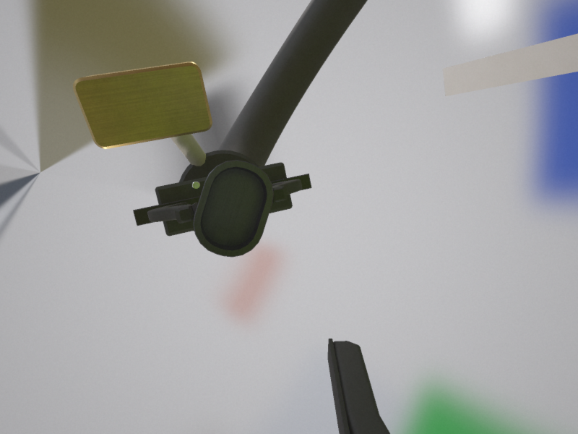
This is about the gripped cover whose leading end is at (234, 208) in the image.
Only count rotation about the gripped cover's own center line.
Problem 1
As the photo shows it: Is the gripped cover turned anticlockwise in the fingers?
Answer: No
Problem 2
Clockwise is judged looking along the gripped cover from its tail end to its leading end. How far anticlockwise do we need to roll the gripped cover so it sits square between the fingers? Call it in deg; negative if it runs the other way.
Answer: -29.7
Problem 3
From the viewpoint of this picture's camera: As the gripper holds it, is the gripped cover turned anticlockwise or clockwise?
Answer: Clockwise
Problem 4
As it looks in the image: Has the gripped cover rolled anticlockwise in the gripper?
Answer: No
